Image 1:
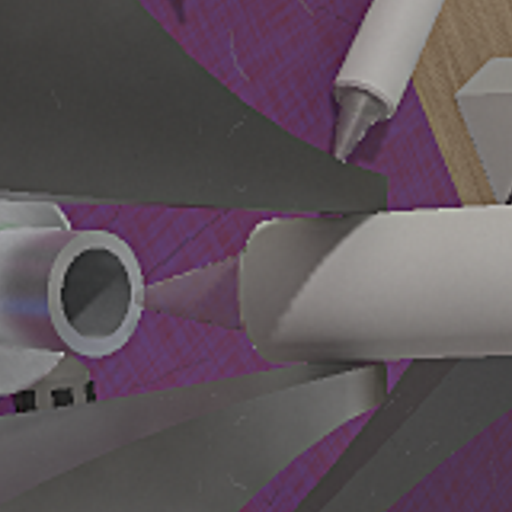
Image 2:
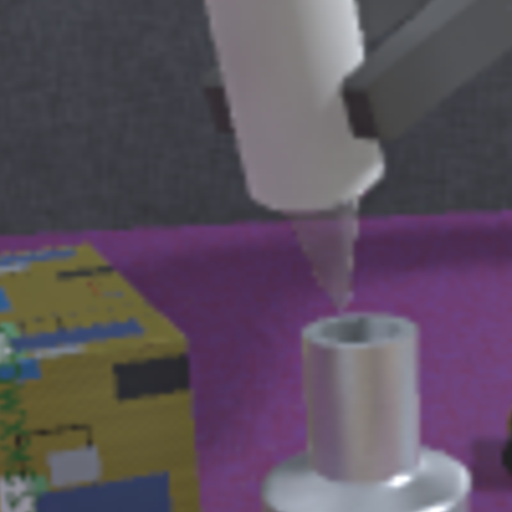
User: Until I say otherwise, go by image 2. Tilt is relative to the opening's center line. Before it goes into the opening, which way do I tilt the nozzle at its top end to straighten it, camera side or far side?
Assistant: Far side
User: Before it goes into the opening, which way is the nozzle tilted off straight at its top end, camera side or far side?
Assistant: Camera side
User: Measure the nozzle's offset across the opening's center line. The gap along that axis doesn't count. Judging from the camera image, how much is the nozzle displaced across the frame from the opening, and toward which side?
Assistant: 2.3 mm toward the left
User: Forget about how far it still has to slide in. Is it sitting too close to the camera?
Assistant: Yes
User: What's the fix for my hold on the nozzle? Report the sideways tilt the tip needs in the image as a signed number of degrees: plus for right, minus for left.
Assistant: -7°
